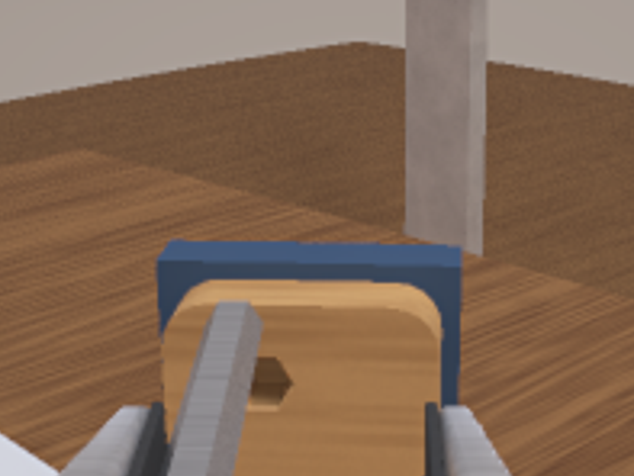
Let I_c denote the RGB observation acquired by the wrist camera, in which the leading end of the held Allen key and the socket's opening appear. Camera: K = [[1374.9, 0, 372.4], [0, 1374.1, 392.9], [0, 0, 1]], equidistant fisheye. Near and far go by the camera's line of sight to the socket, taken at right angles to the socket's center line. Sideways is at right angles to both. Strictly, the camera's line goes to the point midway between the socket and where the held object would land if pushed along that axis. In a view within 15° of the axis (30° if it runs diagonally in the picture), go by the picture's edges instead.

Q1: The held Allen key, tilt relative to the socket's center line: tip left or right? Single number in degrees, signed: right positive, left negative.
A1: -4
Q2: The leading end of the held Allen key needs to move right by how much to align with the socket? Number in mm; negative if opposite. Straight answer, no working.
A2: 6.3
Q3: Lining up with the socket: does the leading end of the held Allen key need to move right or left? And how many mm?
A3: right, 6.3 mm
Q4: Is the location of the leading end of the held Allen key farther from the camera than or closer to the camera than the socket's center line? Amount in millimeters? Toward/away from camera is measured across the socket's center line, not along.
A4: closer, 9.0 mm
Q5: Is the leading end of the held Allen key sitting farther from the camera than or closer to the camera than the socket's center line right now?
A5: closer
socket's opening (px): (262, 383)
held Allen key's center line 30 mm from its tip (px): (208, 425)
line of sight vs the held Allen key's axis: 22°
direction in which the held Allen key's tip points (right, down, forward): [0.00, -0.41, 0.91]
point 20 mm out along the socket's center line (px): (237, 448)
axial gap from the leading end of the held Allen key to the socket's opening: 6.1 mm
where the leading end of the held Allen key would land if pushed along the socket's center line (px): (242, 306)
